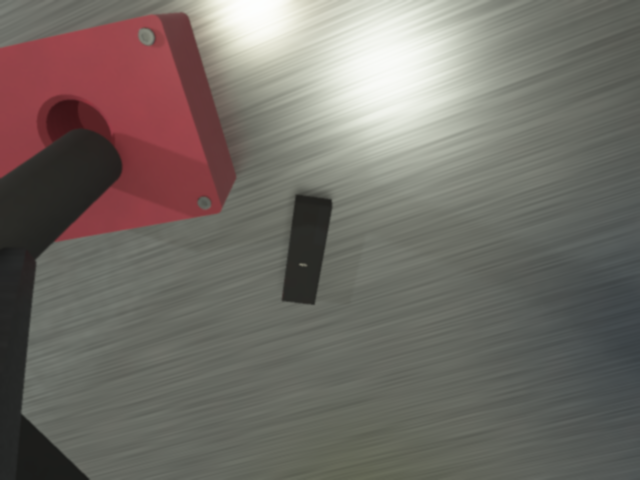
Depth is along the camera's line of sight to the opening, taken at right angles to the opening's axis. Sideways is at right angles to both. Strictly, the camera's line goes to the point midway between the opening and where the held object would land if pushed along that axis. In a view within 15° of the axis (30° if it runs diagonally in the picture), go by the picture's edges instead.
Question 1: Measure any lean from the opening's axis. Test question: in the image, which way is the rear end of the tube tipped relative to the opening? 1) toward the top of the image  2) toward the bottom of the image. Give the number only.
2

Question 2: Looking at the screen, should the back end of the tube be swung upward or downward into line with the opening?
upward

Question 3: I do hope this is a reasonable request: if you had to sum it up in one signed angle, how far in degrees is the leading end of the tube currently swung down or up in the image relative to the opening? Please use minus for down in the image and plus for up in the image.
+3°

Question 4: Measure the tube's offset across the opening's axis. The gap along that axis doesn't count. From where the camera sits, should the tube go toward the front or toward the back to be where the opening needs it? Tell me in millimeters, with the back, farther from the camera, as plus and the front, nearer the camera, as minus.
+1 mm

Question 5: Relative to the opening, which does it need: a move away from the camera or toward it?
away

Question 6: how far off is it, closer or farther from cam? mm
closer, 1 mm

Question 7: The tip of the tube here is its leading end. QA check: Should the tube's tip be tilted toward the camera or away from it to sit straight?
The tip should be tilted 10° away from the camera.

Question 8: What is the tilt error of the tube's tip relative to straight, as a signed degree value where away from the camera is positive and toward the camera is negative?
-10°

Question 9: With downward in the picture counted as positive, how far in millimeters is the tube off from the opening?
+9 mm

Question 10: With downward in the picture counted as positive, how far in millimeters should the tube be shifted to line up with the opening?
-9 mm

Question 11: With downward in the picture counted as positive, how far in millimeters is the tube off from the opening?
+9 mm
